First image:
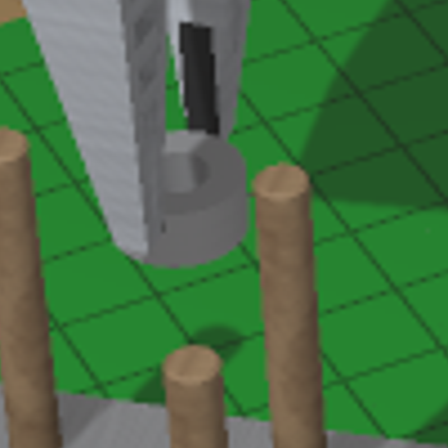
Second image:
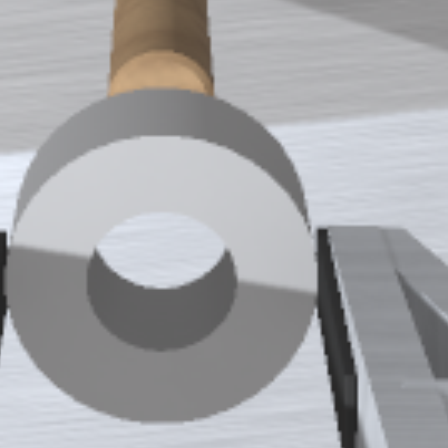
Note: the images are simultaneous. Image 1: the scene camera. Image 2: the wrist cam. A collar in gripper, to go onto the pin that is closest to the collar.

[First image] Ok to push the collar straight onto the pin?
Yes. It's lined up and straight, so guide it straight on.
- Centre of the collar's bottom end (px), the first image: [180, 226]
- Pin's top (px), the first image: [192, 361]
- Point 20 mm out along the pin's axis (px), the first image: [181, 239]
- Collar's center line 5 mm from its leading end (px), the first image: [177, 195]
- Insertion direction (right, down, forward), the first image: [0.08, 0.68, 0.73]
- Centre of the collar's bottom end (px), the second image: [161, 223]
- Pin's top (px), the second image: [161, 104]
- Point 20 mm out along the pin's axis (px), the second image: [161, 210]
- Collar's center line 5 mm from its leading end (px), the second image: [161, 256]
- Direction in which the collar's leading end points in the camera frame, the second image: [0.00, -0.22, 0.98]
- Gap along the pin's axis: 22 mm
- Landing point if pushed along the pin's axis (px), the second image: [161, 104]
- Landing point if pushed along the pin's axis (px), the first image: [192, 361]
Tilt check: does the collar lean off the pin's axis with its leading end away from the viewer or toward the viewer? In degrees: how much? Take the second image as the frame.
0°
